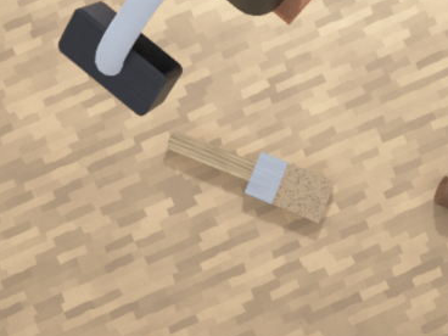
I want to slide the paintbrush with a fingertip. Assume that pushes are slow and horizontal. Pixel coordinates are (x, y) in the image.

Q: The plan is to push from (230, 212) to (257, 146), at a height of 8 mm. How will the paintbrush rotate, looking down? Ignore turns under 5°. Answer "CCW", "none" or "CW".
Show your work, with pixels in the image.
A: In the image, it goes mostly up.
The center of mass is at (258, 175).
The push's line passes left of the center of mass.
Pushing up, left of the center of mass, turns it clockwise.
Answer: CW
